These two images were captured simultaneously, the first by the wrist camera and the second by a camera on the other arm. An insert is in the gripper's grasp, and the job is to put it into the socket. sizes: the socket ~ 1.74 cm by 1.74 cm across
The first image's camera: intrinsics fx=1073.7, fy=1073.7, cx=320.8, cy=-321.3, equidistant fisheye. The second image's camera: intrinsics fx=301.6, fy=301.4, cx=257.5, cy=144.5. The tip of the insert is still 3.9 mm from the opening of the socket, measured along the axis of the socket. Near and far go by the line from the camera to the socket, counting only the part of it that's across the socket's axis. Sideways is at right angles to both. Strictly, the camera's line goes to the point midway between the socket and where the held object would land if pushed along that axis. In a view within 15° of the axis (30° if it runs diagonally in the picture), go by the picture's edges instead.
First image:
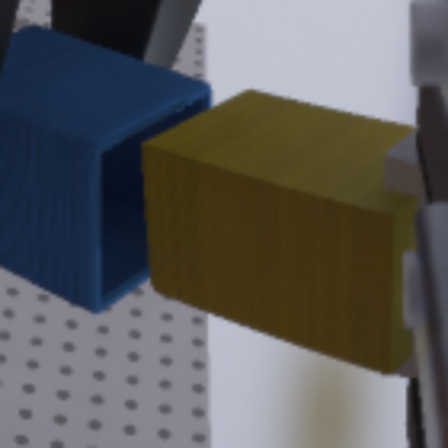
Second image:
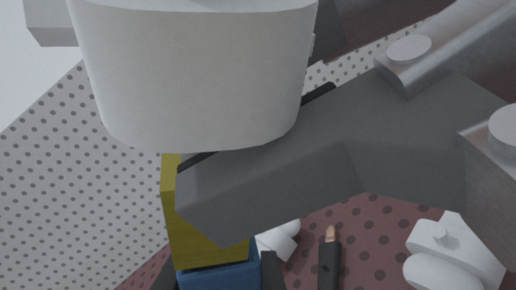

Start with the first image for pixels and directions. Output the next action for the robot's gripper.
Tilt the insert's rear end 6° farther from the camera, pivoting on its tip. Shift the insert 2.7 mm down in the image. Then slide it straight in.
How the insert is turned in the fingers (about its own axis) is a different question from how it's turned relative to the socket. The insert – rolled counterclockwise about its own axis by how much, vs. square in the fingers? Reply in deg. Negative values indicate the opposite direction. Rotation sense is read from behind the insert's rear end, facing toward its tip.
1
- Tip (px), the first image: (197, 186)
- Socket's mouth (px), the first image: (156, 198)
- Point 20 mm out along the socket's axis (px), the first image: (328, 260)
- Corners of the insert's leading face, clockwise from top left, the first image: (141, 143), (241, 91), (245, 222), (151, 284)
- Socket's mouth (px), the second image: (216, 238)
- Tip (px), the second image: (209, 236)
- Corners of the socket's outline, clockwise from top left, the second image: (183, 219), (242, 210), (253, 260), (183, 273)
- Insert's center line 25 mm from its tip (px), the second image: (205, 163)
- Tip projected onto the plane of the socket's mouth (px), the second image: (210, 245)
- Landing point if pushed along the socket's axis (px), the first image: (165, 174)
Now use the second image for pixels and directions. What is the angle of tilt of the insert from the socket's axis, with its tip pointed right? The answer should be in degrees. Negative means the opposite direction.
-4
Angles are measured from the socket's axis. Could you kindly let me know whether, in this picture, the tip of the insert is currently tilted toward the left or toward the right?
The tip is tilted toward the left.
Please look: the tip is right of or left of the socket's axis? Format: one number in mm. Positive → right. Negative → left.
-1.7
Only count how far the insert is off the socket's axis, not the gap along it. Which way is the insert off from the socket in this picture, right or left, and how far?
Left, 1.7 mm
